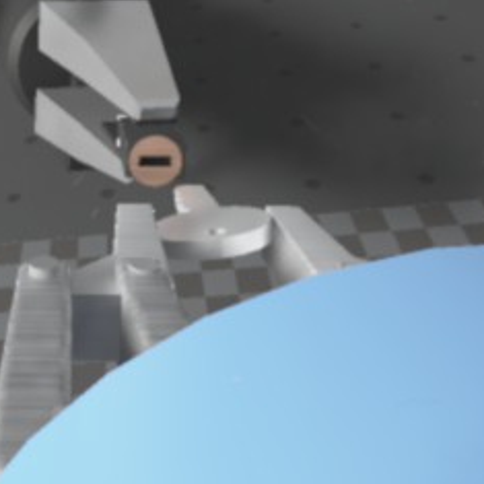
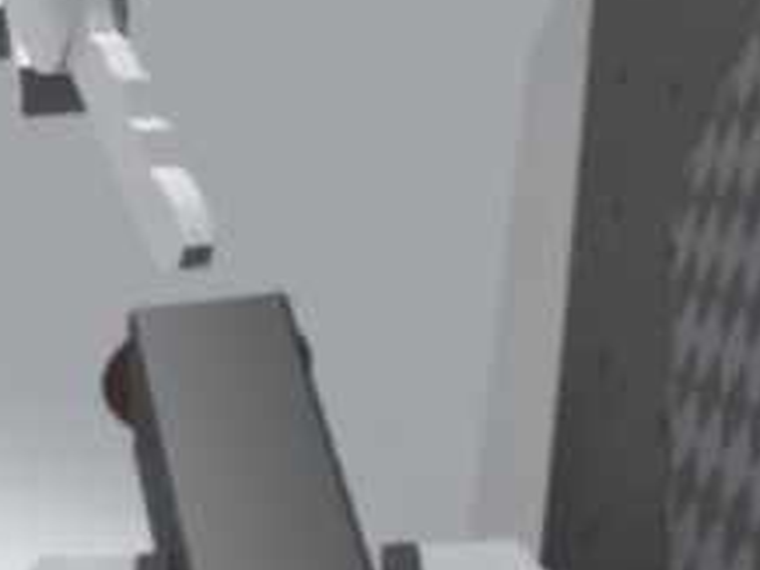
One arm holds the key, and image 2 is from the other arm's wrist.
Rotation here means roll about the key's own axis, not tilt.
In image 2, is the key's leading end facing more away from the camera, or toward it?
Toward

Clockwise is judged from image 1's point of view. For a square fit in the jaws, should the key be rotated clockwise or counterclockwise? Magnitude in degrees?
11° clockwise

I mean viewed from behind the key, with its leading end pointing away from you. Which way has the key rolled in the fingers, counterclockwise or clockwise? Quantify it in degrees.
11° counterclockwise

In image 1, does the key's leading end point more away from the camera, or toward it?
Away

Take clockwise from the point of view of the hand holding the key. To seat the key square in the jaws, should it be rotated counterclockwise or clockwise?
Clockwise

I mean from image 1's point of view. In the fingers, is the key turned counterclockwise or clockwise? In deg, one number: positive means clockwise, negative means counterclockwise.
-11
